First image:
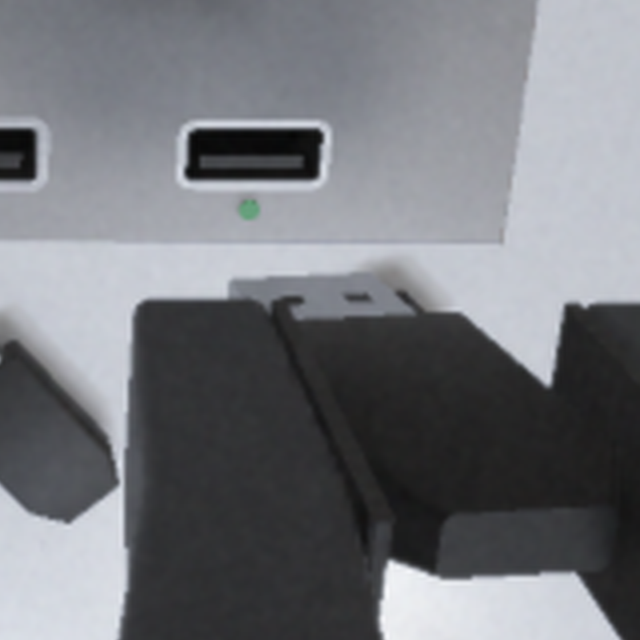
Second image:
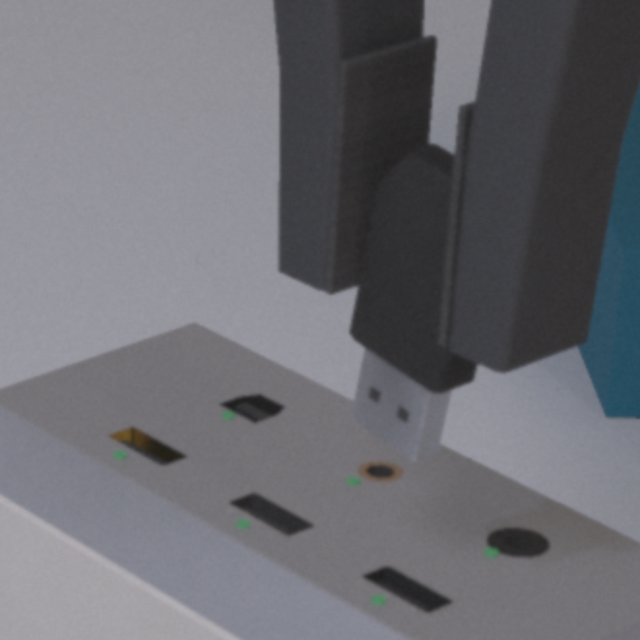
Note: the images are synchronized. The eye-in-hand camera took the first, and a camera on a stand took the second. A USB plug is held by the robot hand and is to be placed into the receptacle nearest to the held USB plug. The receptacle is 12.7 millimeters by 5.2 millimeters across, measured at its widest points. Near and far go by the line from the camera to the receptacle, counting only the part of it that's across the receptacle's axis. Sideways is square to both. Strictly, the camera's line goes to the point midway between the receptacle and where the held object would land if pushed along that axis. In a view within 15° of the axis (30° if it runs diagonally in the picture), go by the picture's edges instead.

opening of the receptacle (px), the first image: (253, 155)
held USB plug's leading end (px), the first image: (297, 299)
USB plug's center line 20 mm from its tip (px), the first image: (393, 401)
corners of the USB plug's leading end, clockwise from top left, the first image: (228, 277), (371, 270), (365, 321), (224, 328)
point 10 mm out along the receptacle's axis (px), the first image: (271, 186)
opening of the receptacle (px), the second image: (407, 589)
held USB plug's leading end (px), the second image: (393, 435)
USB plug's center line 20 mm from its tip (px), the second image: (421, 306)
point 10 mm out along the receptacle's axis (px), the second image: (412, 524)
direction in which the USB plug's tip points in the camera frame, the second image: [-0.06, 0.82, 0.57]
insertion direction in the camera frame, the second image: [0.03, 0.89, 0.46]
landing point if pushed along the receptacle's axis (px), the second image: (380, 600)
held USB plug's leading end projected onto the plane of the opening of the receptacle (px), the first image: (249, 206)
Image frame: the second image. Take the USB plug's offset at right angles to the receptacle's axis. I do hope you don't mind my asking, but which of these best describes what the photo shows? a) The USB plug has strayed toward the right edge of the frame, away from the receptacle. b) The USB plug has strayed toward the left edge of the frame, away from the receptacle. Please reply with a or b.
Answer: b
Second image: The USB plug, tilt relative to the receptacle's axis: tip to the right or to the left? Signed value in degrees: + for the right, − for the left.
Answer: -6
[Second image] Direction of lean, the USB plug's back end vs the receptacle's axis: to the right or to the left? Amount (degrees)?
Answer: 6 degrees right
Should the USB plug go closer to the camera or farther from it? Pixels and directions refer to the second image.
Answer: Farther
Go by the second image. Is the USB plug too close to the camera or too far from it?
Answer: Too close
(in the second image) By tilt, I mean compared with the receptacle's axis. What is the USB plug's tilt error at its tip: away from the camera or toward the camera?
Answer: The tip is off by 6° away from the camera.
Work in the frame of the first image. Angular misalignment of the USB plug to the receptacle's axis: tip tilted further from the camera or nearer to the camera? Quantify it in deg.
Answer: 5 degrees nearer
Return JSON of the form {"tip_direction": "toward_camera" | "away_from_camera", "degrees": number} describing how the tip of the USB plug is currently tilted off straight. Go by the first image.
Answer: {"tip_direction": "toward_camera", "degrees": 5}
